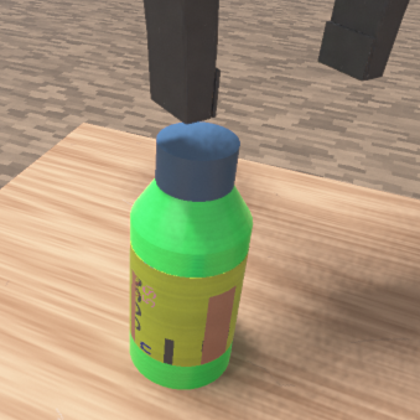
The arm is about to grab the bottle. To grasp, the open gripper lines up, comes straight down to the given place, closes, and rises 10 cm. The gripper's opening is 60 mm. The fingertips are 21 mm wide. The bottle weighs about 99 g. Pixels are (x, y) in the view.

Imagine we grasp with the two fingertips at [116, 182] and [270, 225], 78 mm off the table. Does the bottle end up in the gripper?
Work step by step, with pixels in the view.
Way in: clear.
The fingers overlap it by 26 mm from their tips.
Width at the pads: 37 mm
Once gripped, the pads press on it about 30° from head-on.
Weight: about 99 g
Center of mass: [186, 271], 0 mm horizontally from the middle of where it's gripped
The pads can hold that.
Answer: Yes
